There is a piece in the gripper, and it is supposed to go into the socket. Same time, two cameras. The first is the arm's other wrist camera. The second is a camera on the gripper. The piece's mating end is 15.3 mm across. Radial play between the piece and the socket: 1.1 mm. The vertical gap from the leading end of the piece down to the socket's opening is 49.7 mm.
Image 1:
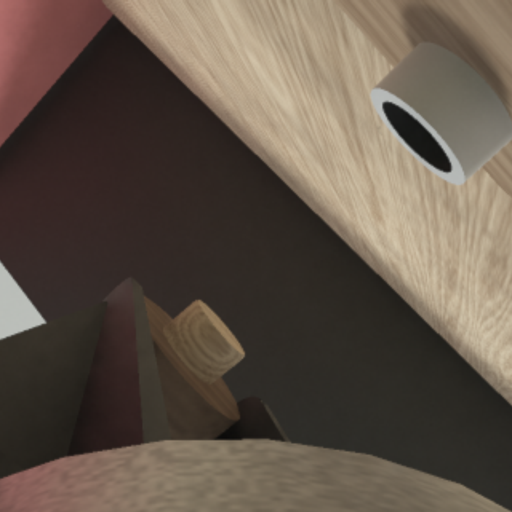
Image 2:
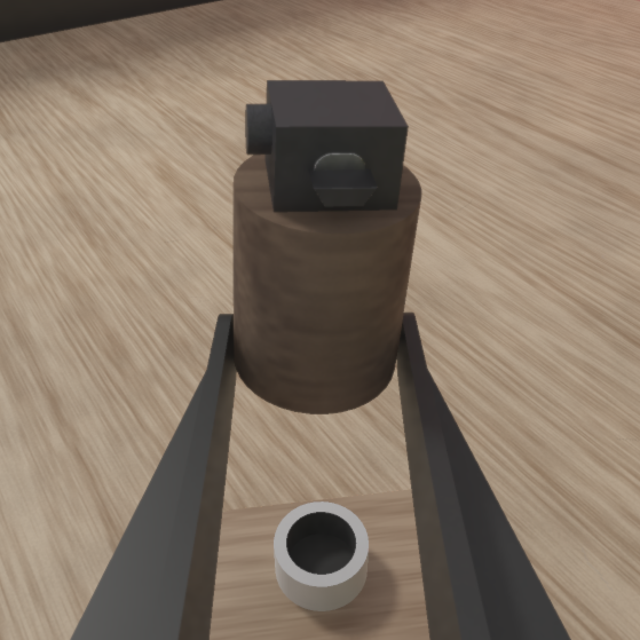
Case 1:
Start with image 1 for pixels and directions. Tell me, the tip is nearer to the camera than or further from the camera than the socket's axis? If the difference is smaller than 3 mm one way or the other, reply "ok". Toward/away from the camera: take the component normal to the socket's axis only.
Further

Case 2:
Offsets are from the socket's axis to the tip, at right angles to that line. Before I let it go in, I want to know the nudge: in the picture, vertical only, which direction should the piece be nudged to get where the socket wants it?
Up

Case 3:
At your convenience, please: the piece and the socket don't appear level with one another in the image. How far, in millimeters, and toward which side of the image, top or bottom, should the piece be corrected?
Toward the top, 0.7 mm

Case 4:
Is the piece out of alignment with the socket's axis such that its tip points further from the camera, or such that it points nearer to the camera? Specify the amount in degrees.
1 degree further

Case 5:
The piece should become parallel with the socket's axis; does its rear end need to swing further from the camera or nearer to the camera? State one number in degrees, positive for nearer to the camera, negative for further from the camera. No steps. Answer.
-1

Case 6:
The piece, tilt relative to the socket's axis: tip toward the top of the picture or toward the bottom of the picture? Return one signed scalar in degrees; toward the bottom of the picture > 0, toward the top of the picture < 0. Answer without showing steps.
4

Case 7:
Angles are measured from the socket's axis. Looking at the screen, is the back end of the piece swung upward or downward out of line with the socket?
upward
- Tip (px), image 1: [221, 327]
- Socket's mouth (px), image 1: [416, 137]
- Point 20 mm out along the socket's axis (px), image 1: [331, 218]
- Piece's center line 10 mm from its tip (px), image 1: [184, 358]
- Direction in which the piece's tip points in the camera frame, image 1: [0.74, -0.62, -0.23]
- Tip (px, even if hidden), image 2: [312, 386]
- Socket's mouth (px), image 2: [321, 541]
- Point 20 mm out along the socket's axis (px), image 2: [320, 489]
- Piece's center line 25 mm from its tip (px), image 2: [319, 293]
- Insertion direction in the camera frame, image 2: [0.01, 0.84, 0.54]
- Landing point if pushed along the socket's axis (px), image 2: [314, 529]
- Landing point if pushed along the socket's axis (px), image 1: [415, 144]
